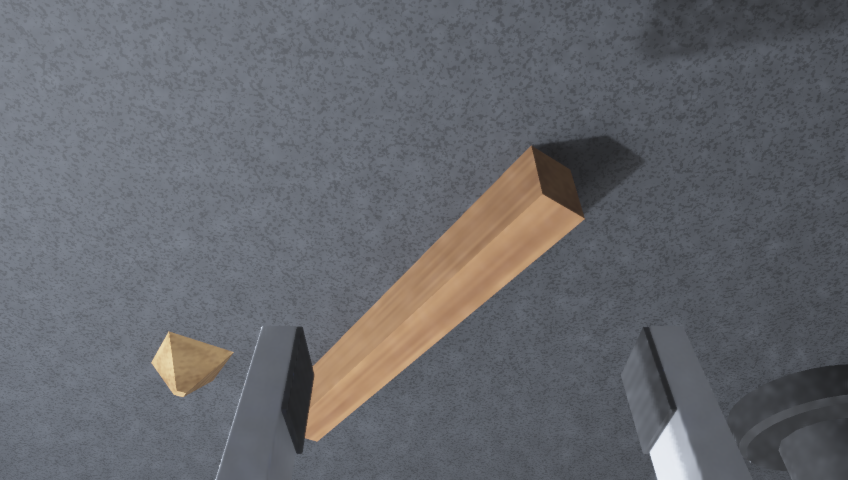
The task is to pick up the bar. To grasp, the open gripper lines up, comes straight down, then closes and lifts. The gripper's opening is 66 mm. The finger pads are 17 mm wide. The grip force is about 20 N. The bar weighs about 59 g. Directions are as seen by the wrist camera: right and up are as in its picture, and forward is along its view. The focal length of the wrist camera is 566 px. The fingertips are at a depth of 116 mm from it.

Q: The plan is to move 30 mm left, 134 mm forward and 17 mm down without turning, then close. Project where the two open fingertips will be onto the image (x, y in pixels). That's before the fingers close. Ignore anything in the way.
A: (302, 329) and (451, 329)

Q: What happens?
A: It's held firmly, and lifts cleanly.

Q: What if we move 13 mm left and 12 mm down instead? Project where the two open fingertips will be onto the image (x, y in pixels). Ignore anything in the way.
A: (243, 412) and (565, 412)

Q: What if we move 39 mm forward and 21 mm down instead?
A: (338, 398) and (578, 398)
